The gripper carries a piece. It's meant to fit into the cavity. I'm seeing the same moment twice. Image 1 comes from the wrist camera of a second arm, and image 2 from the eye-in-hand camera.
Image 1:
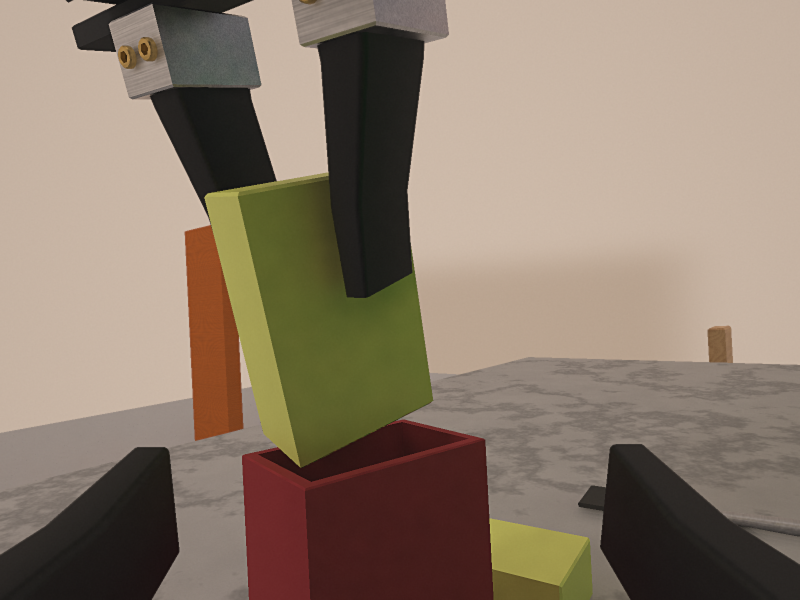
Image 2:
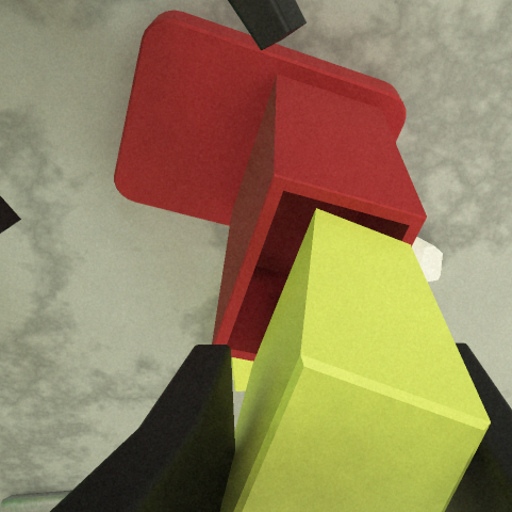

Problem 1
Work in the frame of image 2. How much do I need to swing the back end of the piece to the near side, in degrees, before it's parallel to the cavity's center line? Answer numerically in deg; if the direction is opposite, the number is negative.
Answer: -17

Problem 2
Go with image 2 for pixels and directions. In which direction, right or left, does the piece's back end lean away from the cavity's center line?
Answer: left

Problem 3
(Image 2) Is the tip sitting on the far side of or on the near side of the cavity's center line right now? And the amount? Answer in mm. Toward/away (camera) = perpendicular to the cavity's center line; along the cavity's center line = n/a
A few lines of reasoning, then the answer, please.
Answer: Image 2: tip at (329, 304), cavity at (312, 289)
Image 1: tip at (350, 419), cavity at (365, 446)
Let g be the gap along the axis, d the offset away from image 2's camera, and s the offset to the right in image 2
s ≈ 3.6 mm
In image 2 it looks 3.6 mm out along the axis: 0.64 g + 0.77 d - 0.02 s = 3.6
In image 1 it looks 7.3 mm out along the axis: 0.97 g + 0.22 d + 0.14 s = 7.3
Solving: g = 7.3 mm, d = -1.3 mm
Answer: near side, 1.3 mm

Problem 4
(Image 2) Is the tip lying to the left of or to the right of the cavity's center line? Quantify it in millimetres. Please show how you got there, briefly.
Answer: Tip at (329, 304), cavity at (312, 289)
Gap along the axis ≈ 7.2 mm
Pushed straight in, it lands at (327, 284)
Its miss has a component of 15.1 px right
Scale that way ≈ 4.15 px/mm
Offset = 15.1 / 4.15 = 3.6 mm
Answer: right, 3.6 mm

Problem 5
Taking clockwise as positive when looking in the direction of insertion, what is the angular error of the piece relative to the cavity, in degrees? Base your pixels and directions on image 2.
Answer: 2°

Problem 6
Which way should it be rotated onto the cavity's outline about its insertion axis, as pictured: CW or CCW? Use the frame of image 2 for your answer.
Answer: CCW

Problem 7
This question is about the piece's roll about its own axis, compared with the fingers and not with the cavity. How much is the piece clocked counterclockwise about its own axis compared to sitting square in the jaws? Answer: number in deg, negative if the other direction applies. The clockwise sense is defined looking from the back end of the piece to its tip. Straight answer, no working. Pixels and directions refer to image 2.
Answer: -22
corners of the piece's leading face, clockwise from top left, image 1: (267, 436), (386, 382), (429, 403), (302, 467)
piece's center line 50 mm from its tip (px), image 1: (314, 238)
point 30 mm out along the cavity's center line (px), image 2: (320, 390)
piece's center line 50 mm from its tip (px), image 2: (328, 454)
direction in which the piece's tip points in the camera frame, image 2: [-0.02, -0.22, 0.98]
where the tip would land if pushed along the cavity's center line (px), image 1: (351, 446)

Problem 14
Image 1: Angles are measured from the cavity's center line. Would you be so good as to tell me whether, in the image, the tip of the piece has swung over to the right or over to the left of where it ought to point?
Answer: It has swung 7° over to the right.

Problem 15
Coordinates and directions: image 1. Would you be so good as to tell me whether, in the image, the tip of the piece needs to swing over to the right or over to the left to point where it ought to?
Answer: It needs to swing 7° over to the left.
